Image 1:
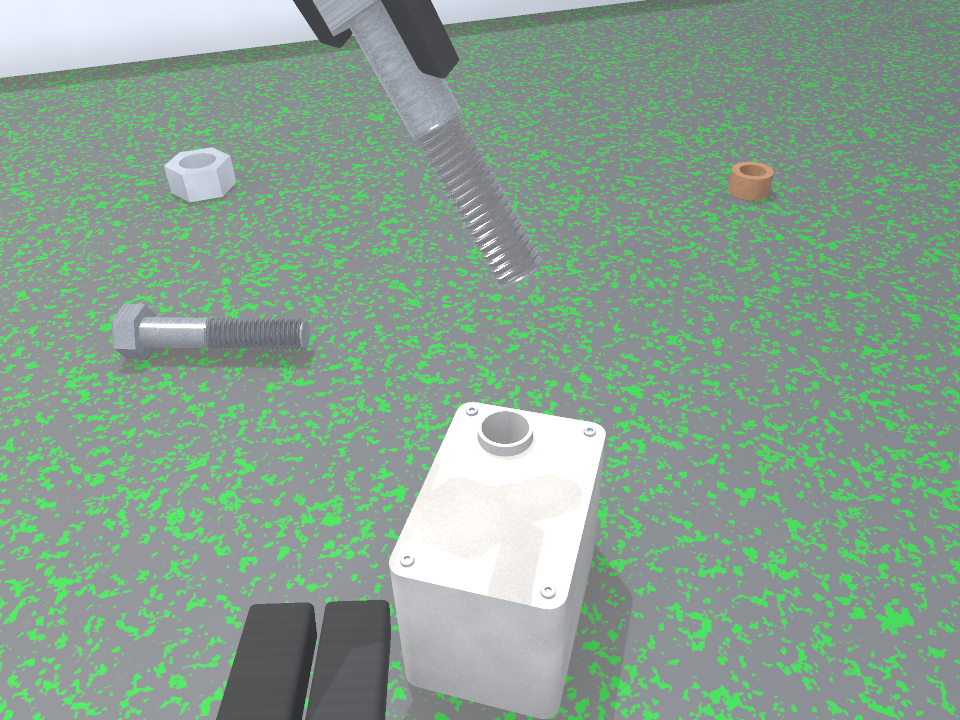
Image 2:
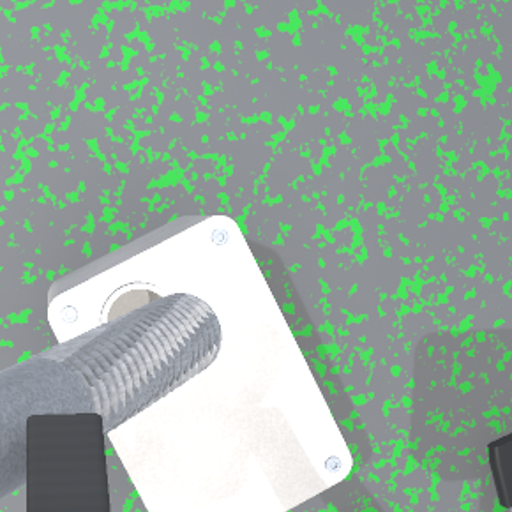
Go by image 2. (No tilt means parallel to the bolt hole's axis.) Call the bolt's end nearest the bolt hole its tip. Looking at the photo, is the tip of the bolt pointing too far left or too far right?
It's pointing too far right.
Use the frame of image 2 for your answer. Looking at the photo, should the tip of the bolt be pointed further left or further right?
It should be pointed further left.
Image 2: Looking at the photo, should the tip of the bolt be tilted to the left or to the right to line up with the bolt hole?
To the left.
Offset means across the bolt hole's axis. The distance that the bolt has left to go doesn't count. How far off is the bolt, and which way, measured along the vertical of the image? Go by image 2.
4.3 mm toward the top
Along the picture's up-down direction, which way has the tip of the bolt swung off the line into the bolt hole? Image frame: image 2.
Upward
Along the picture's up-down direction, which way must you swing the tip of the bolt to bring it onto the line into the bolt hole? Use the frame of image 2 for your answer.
Downward
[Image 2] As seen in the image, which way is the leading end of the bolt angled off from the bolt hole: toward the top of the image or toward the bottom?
top
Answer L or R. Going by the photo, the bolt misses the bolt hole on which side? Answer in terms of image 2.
R
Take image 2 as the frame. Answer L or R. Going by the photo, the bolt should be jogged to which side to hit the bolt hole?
L
